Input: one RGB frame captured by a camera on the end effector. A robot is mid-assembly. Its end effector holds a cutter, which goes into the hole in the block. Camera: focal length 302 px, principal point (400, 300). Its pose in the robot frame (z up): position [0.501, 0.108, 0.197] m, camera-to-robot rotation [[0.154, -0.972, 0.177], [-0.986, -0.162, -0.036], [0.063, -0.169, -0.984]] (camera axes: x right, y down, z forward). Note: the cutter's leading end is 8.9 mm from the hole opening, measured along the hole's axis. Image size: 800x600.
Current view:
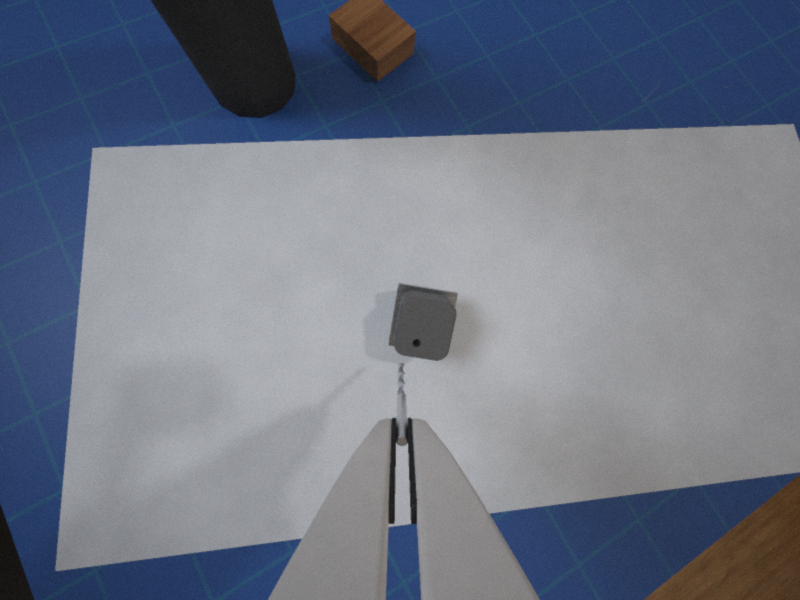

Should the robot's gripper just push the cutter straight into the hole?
No. Move the cutter 8.8 mm to the right and 7.6 mm nearer to the camera. Then push it straight in.

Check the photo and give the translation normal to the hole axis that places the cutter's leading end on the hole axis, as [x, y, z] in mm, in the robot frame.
[8.7, -6.7, 3.6]

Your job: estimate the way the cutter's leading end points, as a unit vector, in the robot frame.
[0.38, 0.00, -0.92]

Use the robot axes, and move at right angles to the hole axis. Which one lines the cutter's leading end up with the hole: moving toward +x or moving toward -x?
+x

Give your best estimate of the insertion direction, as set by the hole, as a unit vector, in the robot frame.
[0.38, 0.00, -0.92]

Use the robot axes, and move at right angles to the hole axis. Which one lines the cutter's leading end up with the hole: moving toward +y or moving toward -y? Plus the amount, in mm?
6.7 mm -y
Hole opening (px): (416, 343)
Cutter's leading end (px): (401, 364)
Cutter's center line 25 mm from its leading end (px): (401, 389)
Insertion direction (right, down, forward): [0.00, -0.22, 0.98]
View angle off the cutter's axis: 24.6 degrees
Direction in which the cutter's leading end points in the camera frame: [0.00, -0.22, 0.98]
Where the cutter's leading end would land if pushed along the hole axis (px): (401, 357)
